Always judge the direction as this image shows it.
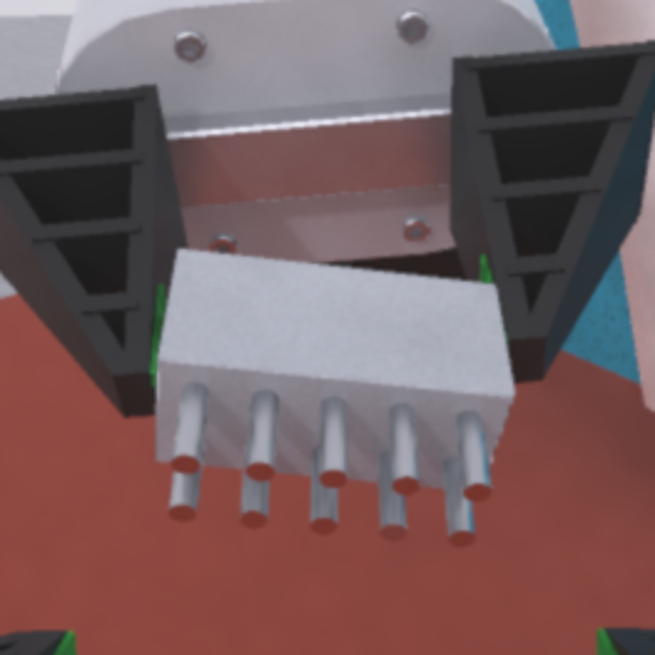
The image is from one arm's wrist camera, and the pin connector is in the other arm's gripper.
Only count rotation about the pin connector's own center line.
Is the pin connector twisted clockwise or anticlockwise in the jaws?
clockwise
